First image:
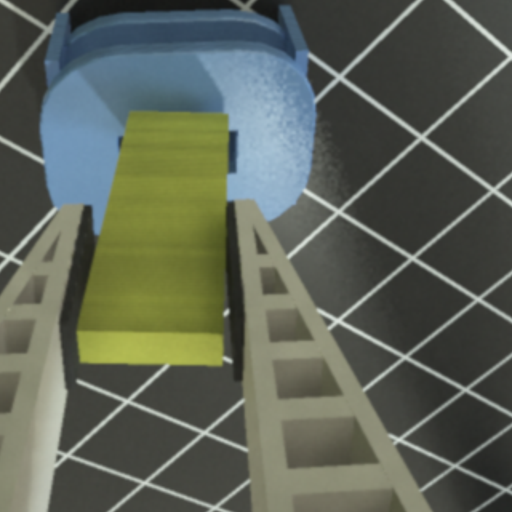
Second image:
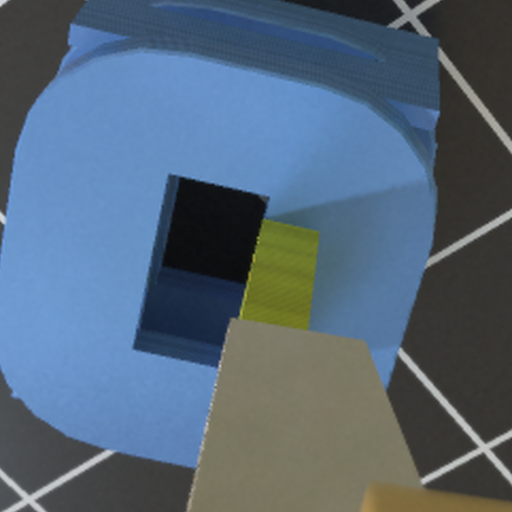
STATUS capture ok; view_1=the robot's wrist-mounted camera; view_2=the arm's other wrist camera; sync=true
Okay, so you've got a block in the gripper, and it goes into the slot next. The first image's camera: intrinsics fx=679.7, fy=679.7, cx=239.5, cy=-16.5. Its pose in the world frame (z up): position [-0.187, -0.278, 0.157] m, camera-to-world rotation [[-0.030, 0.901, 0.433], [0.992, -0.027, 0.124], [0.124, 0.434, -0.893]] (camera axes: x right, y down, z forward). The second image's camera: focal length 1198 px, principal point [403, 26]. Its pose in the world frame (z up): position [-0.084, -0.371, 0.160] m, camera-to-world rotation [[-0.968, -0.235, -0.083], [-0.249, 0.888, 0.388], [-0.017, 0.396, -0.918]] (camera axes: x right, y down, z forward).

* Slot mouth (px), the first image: [178, 155]
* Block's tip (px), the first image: [179, 125]
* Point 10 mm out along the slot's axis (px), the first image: [180, 184]
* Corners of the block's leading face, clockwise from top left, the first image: [129, 110], [229, 113], [228, 139], [131, 137]
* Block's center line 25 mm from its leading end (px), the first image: [169, 203]
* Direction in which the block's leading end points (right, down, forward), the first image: [0.00, -0.43, 0.90]
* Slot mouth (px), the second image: [199, 275]
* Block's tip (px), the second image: [272, 301]
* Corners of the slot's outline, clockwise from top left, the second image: [168, 173], [270, 196], [227, 370], [132, 349]
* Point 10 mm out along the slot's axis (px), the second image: [185, 322]
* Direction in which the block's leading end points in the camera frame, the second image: [-0.01, -0.28, 0.96]
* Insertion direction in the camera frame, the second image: [0.02, -0.40, 0.92]
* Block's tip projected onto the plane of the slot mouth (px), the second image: [273, 294]
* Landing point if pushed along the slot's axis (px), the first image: [179, 121]
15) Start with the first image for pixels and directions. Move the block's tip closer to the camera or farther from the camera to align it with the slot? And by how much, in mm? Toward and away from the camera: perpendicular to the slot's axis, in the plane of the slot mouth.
10.1 mm farther
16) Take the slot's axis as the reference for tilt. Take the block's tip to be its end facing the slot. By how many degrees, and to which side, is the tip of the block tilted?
7° to the right
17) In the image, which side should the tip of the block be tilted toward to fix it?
Left
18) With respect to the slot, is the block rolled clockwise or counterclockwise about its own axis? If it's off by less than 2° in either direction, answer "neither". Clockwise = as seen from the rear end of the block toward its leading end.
neither
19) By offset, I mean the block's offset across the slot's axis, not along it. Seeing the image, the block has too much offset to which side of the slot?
The right
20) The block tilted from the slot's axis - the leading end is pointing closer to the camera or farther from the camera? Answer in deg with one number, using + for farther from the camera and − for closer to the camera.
0
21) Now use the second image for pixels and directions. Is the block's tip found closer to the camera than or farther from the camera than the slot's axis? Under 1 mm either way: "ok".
ok
